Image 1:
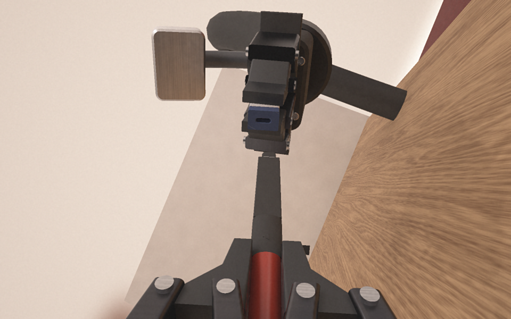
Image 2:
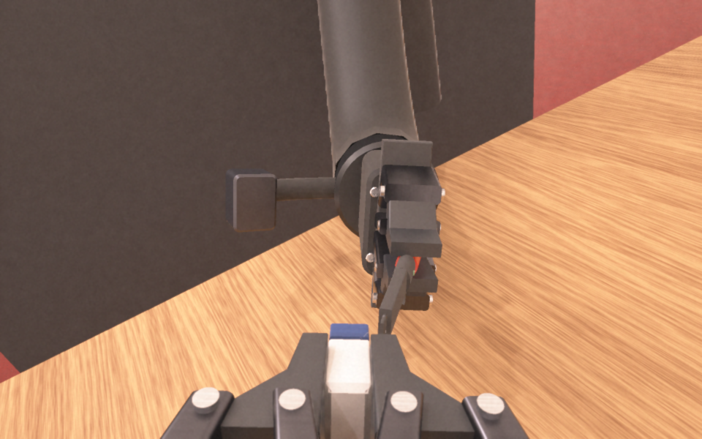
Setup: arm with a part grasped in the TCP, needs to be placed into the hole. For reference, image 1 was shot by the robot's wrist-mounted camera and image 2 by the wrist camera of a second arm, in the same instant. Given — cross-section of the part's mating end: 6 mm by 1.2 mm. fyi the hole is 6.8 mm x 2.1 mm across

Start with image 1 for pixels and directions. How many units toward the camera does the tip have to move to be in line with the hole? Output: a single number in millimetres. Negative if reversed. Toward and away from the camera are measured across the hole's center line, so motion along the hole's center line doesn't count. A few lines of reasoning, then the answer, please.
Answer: Image 1: tip at (269, 153), hole at (263, 120)
Image 2: tip at (381, 330), hole at (349, 348)
Let g be the gap along the axis, d the offset away from image 1's camera, and s the offset to the right in image 1
s ≈ 3.6 mm
In image 1 it looks 13.4 mm out along the axis: 0.35 g + 0.94 d - 0.03 s = 13.4
In image 2 it looks 5.0 mm out along the axis: 0.55 g + 0.01 d - 0.84 s = 5.0
Solving: g = 14.4 mm, d = 9.0 mm
Answer: 9.0
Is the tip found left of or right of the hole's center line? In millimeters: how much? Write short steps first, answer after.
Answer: Tip at (269, 153), hole at (263, 120)
Gap along the axis ≈ 14.6 mm
Pushed straight in, it lands at (269, 139)
Its miss has a component of 7.8 px right
Scale that way ≈ 2.17 px/mm
Offset = 7.8 / 2.17 = 3.6 mm
Answer: right, 3.6 mm
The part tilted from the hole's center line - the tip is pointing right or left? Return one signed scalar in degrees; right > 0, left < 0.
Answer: -1
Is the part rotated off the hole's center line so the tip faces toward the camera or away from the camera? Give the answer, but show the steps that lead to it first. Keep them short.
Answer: Tip at (269, 153)
50 mm back along its center line: (266, 255)
If it were straight, that would be at (265, 227)
The difference has a component of 31.3 px away from the camera
At about 2.57 px/mm, that's 31.3 / 2.57 = 12.2 mm
Its rear end leans asin(12.2 / 50) = 14° that way, so its tip points toward the camera
Answer: toward
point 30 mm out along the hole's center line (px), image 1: (260, 148)
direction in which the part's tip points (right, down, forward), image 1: [0.05, -0.66, 0.75]
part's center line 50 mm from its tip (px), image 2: (405, 267)
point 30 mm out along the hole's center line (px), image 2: (350, 294)
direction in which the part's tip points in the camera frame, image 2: [-0.25, 0.26, -0.93]
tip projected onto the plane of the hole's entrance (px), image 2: (384, 361)
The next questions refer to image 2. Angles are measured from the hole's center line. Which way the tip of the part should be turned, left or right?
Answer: It should be turned to the right.
